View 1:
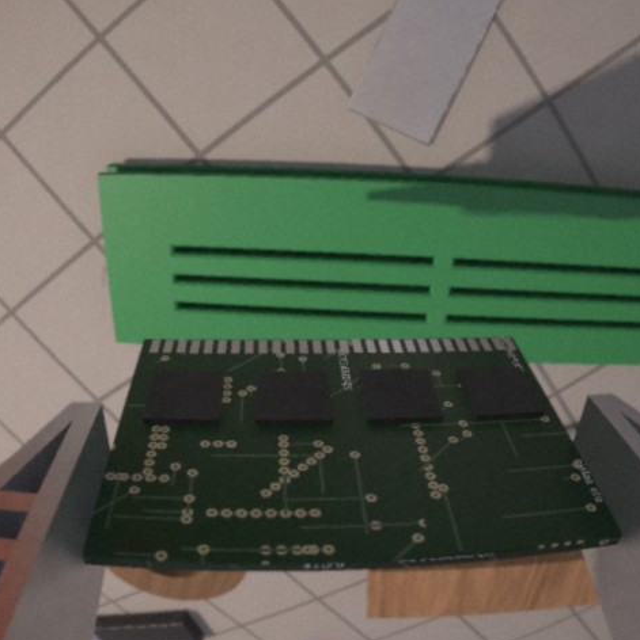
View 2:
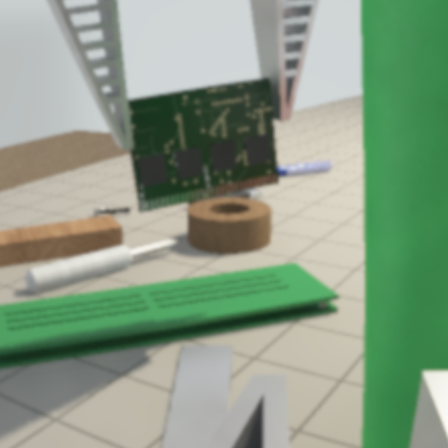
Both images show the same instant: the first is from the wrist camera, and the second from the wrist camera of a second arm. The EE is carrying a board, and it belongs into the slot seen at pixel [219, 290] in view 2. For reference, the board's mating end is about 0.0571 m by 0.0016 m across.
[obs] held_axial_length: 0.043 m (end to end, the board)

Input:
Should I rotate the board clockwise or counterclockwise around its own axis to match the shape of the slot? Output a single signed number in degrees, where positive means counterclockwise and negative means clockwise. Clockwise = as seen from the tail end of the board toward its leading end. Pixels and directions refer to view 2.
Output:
0
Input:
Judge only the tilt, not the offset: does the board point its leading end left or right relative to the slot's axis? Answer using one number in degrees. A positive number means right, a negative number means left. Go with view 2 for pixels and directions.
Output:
6
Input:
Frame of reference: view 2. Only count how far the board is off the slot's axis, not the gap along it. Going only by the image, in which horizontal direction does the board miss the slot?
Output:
Leftward
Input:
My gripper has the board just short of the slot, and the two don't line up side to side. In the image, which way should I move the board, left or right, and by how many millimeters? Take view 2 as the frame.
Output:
Right, 2.5 mm
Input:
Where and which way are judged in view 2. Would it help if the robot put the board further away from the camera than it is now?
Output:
Yes
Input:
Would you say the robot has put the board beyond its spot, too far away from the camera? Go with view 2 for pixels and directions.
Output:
No
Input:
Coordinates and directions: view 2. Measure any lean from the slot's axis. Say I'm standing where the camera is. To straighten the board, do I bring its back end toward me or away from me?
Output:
Away
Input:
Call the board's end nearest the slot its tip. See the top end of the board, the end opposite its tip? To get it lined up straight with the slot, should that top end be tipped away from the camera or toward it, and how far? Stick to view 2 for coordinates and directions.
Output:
Away from the camera, 2 degrees.
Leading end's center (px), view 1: (332, 343)
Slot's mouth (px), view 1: (301, 285)
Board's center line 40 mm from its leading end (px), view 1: (364, 546)
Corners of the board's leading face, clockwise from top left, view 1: (149, 338), (506, 336), (505, 344), (150, 347)
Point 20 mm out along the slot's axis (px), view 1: (295, 331)
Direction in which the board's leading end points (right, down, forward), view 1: [0.00, -0.44, 0.90]
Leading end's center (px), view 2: (211, 197)
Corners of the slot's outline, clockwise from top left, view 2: (154, 298), (278, 279), (280, 281), (155, 300)
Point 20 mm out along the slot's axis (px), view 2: (218, 245)
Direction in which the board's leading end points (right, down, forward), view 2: [0.09, 0.93, 0.36]
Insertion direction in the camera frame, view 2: [-0.01, 0.95, 0.32]
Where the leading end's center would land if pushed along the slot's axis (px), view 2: (213, 303)
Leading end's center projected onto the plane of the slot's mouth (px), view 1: (336, 232)
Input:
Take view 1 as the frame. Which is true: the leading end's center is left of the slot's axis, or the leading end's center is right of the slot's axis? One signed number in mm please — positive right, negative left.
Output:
6.5
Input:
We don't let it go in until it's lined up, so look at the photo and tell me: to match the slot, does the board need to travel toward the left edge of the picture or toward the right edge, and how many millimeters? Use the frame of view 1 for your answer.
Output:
Toward the left edge, 6.5 mm
